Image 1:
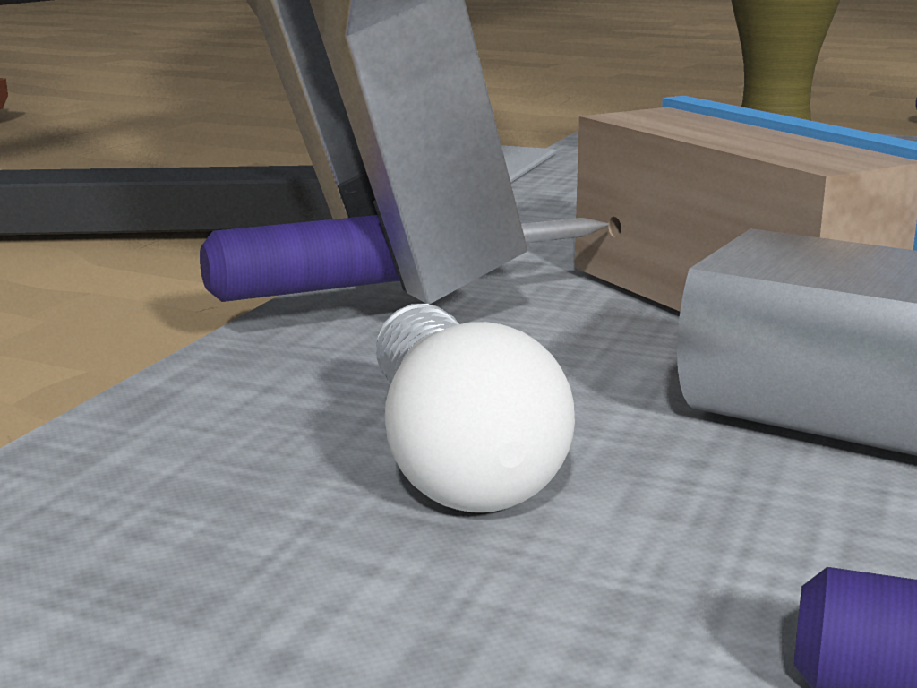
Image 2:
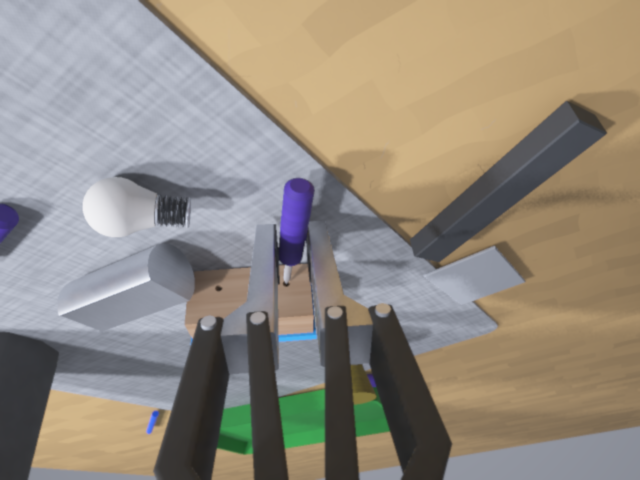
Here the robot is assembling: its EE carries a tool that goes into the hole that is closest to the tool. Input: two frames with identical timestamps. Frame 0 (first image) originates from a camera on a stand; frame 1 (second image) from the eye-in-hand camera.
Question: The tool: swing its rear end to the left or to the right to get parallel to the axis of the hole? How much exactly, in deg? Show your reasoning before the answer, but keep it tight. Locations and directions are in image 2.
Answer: Tip at (286, 283)
50 mm back along its center line: (294, 221)
If it were straight, that would be at (280, 220)
The difference has a component of 14.3 px to the right
At about 2.58 px/mm, that's 14.3 / 2.58 = 5.5 mm
Its rear end leans asin(5.5 / 50) = 6° that way, so its tip points to the left
Final answer: left, 6°
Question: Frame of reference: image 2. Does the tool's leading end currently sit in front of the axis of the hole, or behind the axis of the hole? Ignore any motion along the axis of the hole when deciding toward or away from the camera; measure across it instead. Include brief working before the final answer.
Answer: Image 2: tip at (286, 283), hole at (286, 283)
Image 1: tip at (608, 224), hole at (614, 226)
Let g be the gap along the axis, d the offset away from image 2's camera, and s the offset to the right in image 2
s ≈ 0.0 mm
In image 2 it looks 0.2 mm out along the axis: 0.48 g + 0.88 d = 0.2
In image 1 it looks 1.1 mm out along the axis: 0.8 g + 0.16 d + 0.57 s = 1.1
Solving: g = 1.5 mm, d = -0.6 mm
Final answer: in front
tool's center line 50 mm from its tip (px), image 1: (335, 253)
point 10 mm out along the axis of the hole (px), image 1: (567, 234)
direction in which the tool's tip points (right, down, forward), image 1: [0.91, -0.13, 0.39]
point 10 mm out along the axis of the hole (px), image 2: (285, 273)
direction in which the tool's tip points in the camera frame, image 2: [-0.12, 0.57, 0.81]
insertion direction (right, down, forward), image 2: [-0.01, 0.57, 0.82]
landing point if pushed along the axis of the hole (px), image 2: (286, 284)
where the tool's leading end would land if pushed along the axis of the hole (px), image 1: (614, 223)
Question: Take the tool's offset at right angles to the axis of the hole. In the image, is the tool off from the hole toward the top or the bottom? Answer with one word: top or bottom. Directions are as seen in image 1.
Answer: top
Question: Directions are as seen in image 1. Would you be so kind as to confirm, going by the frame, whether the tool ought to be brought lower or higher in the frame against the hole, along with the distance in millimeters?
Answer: Lower, 0.6 mm
